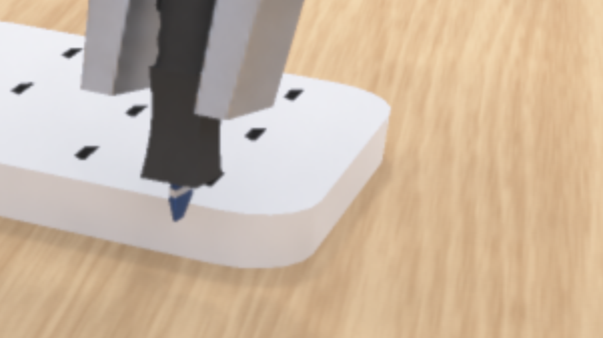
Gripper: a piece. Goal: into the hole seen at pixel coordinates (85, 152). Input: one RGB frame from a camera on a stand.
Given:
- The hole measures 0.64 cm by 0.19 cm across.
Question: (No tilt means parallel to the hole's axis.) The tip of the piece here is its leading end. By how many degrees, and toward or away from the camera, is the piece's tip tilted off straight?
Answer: 5.3 degrees, toward the camera.
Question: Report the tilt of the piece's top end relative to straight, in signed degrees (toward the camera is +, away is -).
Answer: -5.3°
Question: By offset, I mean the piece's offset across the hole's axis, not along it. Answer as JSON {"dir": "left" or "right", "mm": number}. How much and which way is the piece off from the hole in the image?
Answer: {"dir": "right", "mm": 12.3}
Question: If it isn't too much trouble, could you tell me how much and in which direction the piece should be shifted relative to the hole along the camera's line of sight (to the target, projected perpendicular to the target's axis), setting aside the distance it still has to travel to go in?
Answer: 21.2 mm away from the camera
